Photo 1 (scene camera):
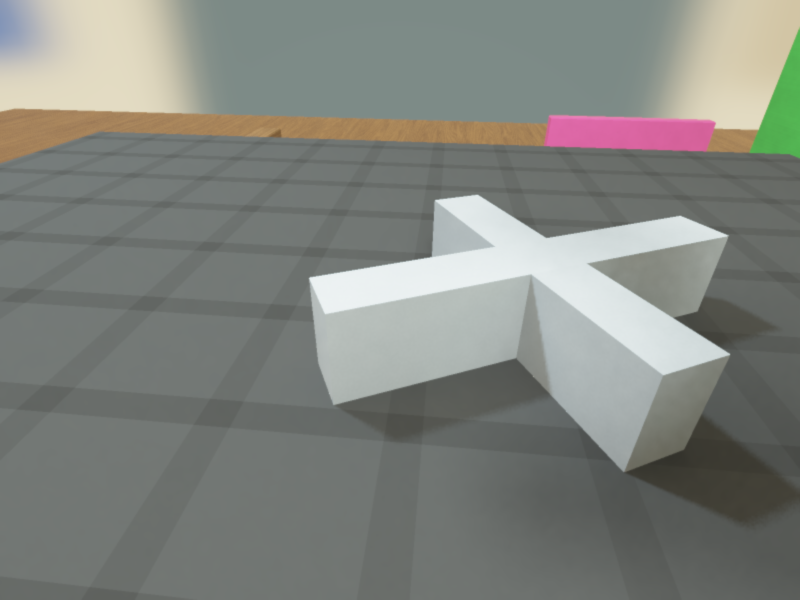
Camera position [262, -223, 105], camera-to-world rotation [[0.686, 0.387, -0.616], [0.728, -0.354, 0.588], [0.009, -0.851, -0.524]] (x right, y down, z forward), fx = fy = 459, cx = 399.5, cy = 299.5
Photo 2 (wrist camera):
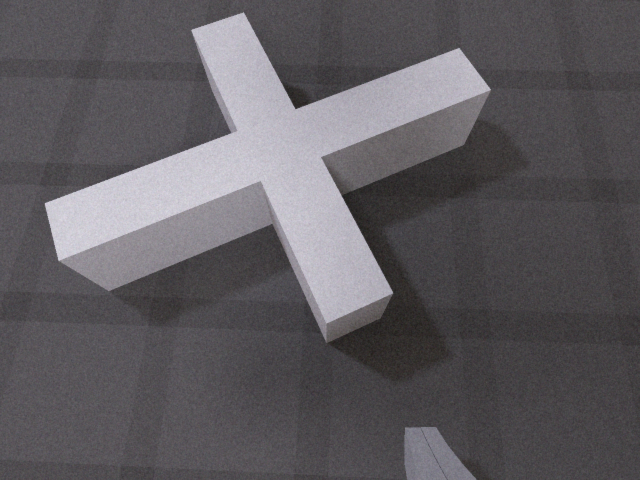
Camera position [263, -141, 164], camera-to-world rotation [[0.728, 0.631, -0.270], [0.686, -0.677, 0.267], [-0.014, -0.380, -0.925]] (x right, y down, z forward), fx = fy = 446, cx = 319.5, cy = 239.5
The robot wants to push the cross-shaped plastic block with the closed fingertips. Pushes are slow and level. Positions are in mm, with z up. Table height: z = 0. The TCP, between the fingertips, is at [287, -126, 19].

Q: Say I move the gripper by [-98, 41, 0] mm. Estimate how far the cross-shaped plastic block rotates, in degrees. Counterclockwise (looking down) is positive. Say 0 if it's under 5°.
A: 0
